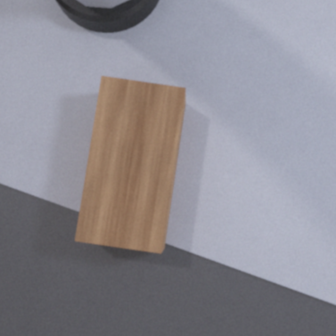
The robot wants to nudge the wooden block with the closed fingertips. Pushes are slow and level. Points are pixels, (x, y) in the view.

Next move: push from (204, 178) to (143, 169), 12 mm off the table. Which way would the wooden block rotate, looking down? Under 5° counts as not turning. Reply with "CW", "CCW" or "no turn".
no turn
